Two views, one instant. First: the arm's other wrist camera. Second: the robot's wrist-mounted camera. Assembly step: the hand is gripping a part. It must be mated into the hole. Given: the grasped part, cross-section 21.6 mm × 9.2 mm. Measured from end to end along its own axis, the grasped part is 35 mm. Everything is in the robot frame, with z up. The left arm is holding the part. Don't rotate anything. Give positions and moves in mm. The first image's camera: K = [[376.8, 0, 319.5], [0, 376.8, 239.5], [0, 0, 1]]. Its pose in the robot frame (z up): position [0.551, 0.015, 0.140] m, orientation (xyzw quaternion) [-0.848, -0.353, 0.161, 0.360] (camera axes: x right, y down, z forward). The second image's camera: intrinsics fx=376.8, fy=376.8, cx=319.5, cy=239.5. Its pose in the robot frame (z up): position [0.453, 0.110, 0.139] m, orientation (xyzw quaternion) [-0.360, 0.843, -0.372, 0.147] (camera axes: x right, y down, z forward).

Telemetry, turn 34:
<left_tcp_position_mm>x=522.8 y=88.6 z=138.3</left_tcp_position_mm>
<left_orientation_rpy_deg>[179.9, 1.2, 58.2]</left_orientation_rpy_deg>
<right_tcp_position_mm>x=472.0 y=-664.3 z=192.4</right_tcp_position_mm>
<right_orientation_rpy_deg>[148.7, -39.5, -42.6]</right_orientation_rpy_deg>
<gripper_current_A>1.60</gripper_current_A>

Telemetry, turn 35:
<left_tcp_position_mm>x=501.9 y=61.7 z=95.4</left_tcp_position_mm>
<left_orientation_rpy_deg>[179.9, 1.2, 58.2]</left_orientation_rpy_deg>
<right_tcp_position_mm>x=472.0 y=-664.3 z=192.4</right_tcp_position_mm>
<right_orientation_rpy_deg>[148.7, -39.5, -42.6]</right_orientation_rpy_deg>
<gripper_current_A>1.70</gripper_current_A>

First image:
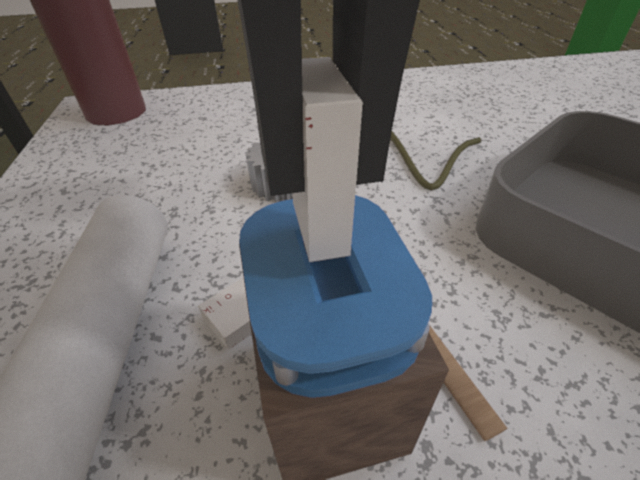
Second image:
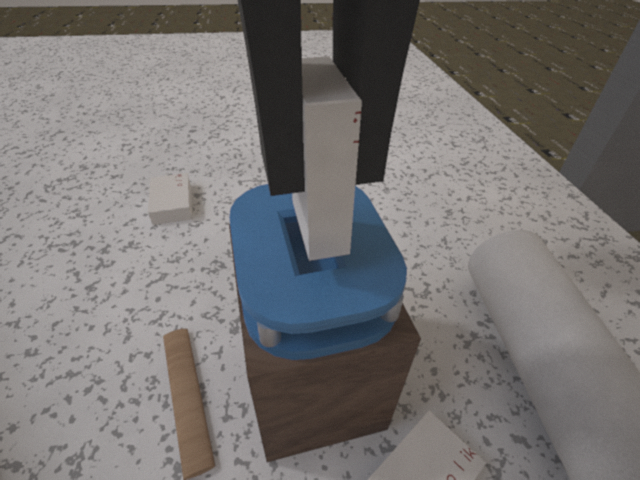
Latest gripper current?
1.70 A
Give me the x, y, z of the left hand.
x=501.9 y=61.7 z=95.4
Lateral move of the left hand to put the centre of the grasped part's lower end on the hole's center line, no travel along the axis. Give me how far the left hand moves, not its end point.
x=4.4 y=-0.8 z=0.0
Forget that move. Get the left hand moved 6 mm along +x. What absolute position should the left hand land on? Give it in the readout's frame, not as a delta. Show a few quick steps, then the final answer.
Now at x=501.9 y=61.7 z=95.4
Move by x=6.0 y=0.0 z=0.0
x: 501.9 + 6.0 = 507.9
y: 61.7 + 0.0 = 61.7
z: 95.4 + 0.0 = 95.4
Answer: x=507.9 y=61.7 z=95.4
